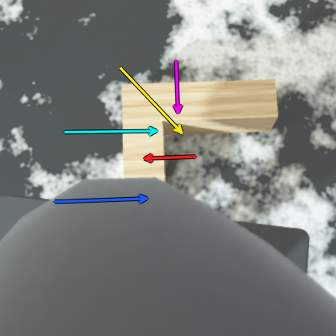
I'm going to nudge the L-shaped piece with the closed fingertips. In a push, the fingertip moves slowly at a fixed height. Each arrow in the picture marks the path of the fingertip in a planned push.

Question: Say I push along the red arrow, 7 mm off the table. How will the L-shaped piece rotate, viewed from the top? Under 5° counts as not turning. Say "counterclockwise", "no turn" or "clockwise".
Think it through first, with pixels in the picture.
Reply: The push goes from (195, 156) to (144, 158).
In the picture, it goes mostly left.
The center of mass is at (178, 133).
The push's line passes below the center of mass.
Pushing left, below the center of mass, turns it clockwise.
Answer: clockwise
